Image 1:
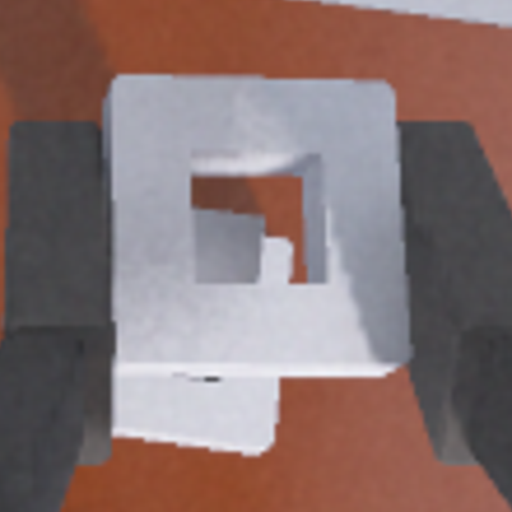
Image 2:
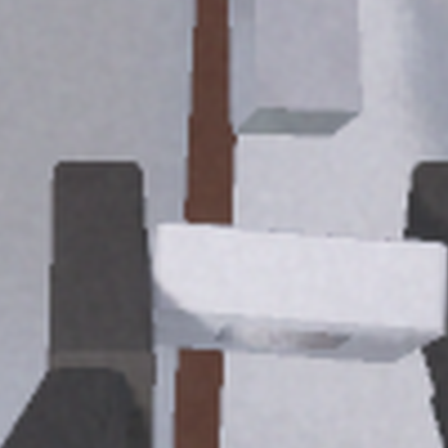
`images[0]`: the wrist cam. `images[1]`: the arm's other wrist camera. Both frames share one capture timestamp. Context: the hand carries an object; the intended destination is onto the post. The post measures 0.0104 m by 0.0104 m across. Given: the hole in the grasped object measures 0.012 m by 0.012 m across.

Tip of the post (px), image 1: (209, 259)
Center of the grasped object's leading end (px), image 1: (241, 236)
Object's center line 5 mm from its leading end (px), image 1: (252, 224)
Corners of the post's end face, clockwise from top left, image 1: (164, 203), (265, 217), (255, 317), (152, 302)
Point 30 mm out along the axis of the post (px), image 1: (245, 180)
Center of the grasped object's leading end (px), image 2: (284, 257)
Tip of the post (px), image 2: (295, 122)
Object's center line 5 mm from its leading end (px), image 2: (282, 308)
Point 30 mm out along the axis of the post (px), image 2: (305, 431)
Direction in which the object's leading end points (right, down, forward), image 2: [0.08, -0.97, 0.24]
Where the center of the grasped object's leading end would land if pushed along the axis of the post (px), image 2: (280, 120)
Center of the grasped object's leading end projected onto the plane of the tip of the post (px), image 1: (225, 268)
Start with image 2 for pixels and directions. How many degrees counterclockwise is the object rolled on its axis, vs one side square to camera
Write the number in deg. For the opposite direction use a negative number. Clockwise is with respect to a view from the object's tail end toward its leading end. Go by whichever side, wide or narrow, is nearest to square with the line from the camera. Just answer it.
-7
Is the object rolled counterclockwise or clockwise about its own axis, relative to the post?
Counterclockwise
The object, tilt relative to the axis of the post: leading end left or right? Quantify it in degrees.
Right, 4 degrees
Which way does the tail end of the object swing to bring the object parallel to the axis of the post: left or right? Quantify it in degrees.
Right, 4 degrees
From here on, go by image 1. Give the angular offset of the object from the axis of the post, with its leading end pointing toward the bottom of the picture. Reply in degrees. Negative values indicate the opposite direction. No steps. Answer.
-1
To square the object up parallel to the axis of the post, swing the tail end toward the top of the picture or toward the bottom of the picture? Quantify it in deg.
Up, 1 degree
